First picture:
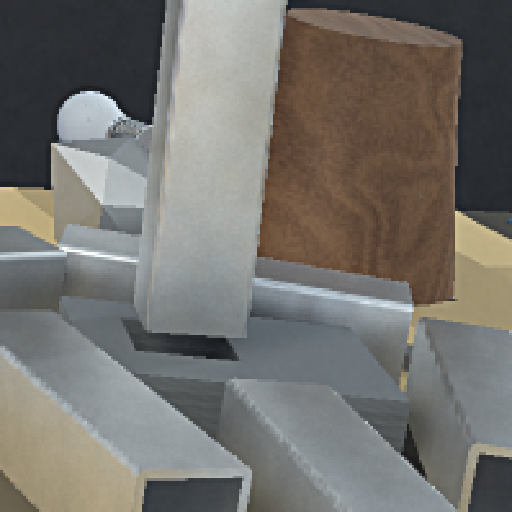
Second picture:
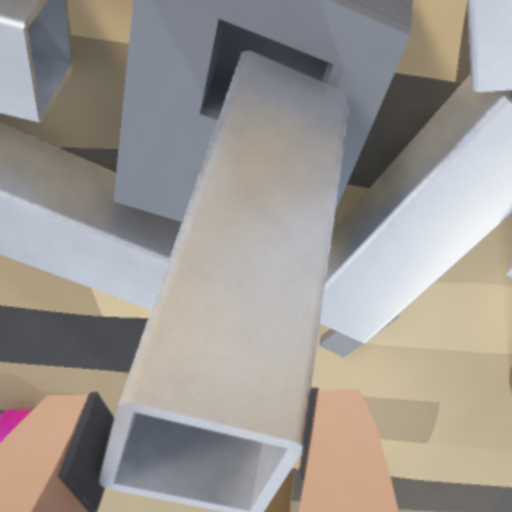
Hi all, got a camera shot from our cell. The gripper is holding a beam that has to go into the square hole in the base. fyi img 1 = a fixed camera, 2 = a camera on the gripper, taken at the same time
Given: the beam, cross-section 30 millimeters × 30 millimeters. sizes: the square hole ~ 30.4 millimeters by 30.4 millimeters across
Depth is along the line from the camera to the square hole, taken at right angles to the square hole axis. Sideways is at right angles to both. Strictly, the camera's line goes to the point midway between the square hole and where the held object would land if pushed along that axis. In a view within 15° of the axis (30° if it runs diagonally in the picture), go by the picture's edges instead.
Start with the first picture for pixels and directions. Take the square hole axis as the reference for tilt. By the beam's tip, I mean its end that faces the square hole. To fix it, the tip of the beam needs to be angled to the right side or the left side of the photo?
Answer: It needs to be angled to the left side.
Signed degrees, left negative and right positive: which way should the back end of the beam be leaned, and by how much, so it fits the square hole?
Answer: +3°
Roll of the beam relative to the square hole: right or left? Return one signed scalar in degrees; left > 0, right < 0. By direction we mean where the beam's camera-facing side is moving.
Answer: 2
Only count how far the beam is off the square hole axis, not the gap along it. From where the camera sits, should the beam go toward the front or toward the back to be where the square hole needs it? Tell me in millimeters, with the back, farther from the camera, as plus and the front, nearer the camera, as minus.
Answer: -7.2 mm
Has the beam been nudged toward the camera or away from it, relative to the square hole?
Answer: Away from it
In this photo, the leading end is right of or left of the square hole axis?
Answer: Right
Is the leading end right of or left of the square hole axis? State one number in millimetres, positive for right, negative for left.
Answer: 1.9
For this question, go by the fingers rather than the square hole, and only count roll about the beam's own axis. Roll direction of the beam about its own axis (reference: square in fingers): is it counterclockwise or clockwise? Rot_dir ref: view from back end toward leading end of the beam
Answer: Clockwise
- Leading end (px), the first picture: (189, 318)
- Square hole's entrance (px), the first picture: (179, 339)
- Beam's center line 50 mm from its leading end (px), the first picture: (208, 150)
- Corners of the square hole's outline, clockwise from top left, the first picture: (119, 317), (220, 328), (241, 361), (135, 350)
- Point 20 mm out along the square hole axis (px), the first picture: (190, 271)
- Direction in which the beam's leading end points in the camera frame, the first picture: [-0.11, 0.98, 0.14]
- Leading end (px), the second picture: (282, 117)
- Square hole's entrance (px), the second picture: (264, 90)
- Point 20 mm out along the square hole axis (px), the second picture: (252, 133)
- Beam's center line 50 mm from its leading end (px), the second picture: (254, 235)
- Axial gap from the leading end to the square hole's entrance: 4.3 mm
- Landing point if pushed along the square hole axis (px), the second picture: (284, 108)
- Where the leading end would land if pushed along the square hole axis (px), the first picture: (186, 333)
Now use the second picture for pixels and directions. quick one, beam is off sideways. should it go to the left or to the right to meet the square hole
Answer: to the left
